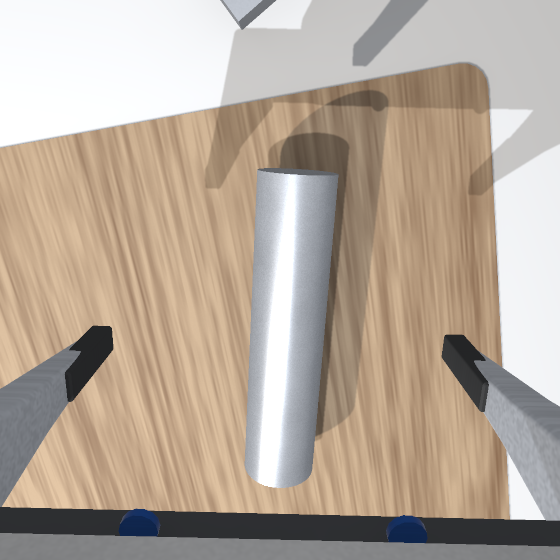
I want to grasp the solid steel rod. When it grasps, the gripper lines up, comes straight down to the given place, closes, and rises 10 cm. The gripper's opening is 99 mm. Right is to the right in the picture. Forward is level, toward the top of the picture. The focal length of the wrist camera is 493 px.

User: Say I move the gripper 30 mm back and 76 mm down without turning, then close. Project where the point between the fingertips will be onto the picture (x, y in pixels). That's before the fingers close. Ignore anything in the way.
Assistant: (279, 334)

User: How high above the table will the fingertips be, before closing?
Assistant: 15 mm

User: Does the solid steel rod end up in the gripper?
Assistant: Yes.
